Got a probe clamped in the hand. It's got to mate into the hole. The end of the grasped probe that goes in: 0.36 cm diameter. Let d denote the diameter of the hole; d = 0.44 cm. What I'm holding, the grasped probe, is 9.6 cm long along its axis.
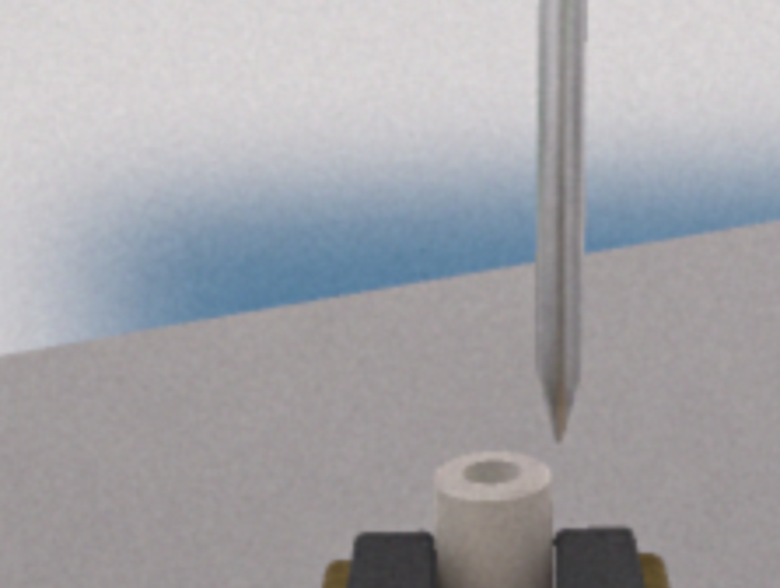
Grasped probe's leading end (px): (558, 441)
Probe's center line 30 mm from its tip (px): (562, 30)
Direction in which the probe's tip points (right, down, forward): [-0.01, 0.99, 0.10]
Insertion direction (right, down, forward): [0.02, 0.94, 0.34]
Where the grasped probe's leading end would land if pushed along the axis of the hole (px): (559, 455)
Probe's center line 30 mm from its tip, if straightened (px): (551, 36)
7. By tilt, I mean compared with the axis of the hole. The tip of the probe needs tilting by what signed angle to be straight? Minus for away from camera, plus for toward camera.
-14°
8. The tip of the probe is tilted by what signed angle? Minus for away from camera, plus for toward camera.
+14°
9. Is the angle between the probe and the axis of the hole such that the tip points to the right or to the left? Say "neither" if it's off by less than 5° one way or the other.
neither
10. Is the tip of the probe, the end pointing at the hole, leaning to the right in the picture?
No
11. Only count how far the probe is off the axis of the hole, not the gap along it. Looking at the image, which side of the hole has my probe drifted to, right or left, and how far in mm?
Right, 5.0 mm
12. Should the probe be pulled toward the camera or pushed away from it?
pulled
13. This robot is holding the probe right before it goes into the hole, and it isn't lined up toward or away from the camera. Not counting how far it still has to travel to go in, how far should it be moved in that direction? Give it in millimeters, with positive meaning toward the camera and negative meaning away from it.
+2.8 mm
